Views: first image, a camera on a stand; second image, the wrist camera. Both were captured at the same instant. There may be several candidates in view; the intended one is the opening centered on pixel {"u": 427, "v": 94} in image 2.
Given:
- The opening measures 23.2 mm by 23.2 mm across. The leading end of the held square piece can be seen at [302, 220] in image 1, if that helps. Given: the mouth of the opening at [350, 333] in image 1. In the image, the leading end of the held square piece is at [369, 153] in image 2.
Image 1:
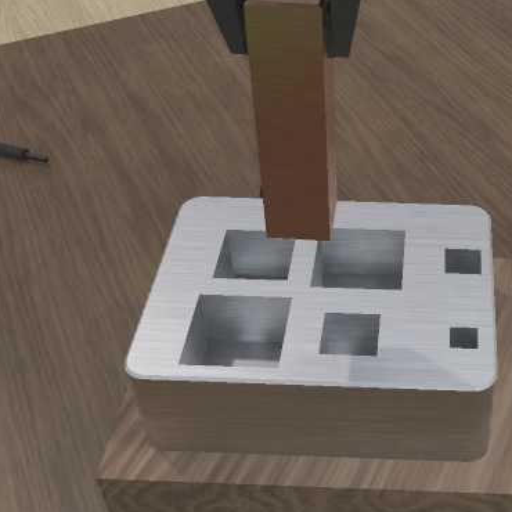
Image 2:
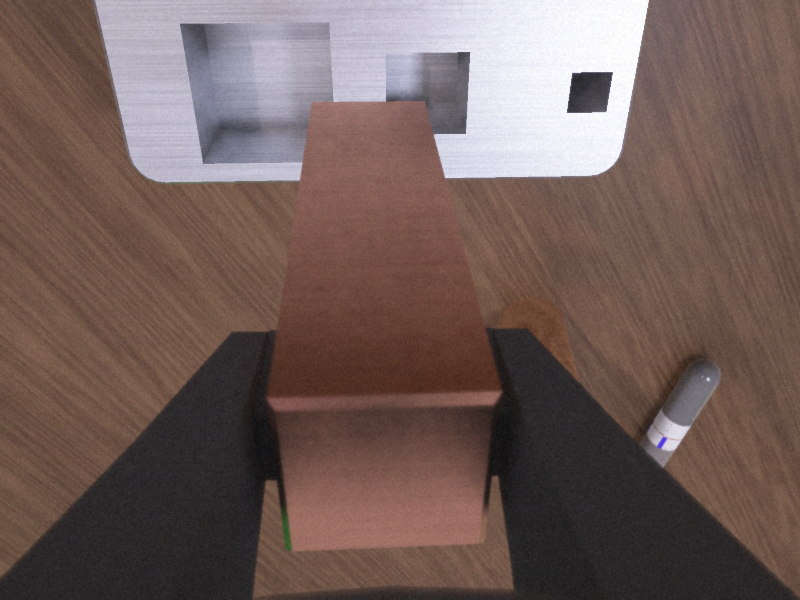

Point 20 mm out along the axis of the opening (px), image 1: [348, 298]
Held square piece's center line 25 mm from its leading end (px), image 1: [299, 165]
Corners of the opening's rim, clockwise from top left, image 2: [385, 53], [470, 52], [466, 133], [386, 134]
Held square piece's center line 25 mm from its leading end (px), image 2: [371, 205]
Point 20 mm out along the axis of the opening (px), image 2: [432, 118]
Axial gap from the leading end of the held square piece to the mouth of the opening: 55 mm
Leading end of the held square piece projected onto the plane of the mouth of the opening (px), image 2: [369, 78]
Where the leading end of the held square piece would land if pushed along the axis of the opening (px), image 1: [312, 323]
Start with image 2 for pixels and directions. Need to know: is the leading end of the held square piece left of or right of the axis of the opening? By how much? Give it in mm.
Left, 15 mm
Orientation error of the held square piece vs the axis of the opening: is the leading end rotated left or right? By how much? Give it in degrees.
Left, 1°
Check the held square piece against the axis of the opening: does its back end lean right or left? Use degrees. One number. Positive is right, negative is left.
1
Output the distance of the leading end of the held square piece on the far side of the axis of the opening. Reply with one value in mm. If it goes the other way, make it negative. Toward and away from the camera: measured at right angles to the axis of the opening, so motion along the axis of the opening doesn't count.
-7
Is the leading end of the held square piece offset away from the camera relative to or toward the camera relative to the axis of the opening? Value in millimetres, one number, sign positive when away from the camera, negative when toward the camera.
-7
